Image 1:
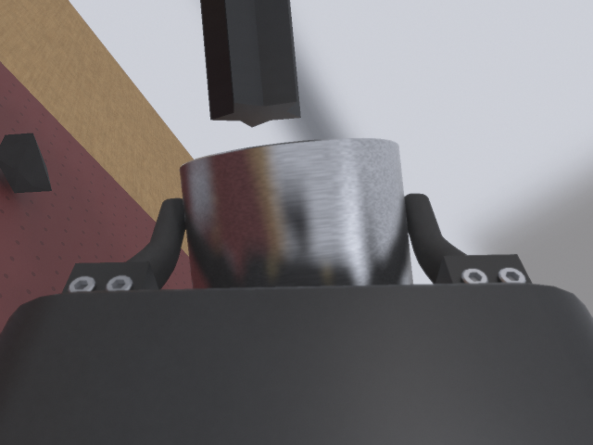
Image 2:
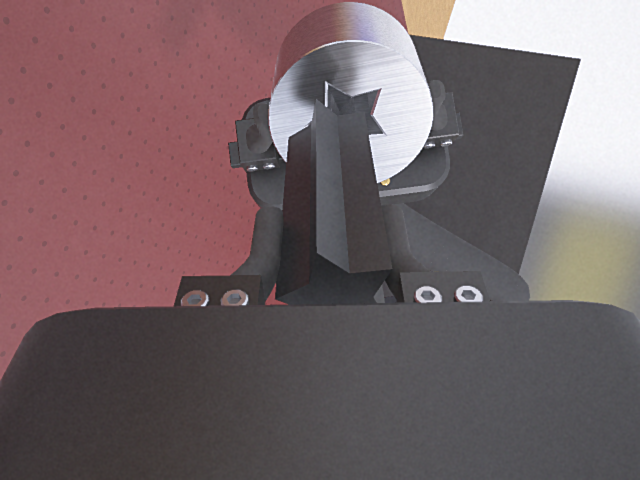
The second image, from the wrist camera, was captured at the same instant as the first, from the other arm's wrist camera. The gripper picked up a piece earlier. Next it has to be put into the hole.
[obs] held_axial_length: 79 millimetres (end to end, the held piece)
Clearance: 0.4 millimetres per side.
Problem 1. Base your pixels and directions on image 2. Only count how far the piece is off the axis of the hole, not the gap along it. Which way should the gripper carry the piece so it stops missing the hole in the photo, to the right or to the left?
It should carry it to the right.

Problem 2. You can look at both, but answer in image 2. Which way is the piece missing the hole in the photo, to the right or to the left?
It's missing it to the left.

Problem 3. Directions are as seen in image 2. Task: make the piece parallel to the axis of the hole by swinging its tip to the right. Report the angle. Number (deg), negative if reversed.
1

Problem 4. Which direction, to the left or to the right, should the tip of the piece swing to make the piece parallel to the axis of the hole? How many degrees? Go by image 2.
Right, 1°

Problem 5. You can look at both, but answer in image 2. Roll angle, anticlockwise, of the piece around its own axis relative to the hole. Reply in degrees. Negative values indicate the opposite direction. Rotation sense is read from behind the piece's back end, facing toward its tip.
-10

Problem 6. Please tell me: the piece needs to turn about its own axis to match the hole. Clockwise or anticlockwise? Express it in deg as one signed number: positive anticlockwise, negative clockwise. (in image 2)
10

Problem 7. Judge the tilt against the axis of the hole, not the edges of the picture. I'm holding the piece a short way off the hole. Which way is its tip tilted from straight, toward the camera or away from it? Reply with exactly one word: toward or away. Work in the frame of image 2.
away

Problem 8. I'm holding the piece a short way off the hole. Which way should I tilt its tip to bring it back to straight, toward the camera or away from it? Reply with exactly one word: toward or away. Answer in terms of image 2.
toward

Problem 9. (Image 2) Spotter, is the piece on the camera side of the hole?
Yes

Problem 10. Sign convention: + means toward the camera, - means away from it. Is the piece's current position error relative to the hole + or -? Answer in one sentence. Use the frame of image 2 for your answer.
The error is +.
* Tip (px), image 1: (259, 114)
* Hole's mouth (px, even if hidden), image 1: (286, 160)
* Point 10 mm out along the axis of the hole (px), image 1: (283, 126)
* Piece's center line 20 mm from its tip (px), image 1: (253, 48)
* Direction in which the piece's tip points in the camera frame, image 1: [0.09, 0.99, -0.04]
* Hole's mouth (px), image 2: (347, 119)
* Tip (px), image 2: (330, 136)
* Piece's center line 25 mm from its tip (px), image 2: (332, 173)
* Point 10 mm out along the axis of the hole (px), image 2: (348, 133)
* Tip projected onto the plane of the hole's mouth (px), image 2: (329, 115)
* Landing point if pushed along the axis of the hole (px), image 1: (264, 163)

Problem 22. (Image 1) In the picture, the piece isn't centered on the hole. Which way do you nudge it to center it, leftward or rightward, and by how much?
Rightward, 6.6 mm
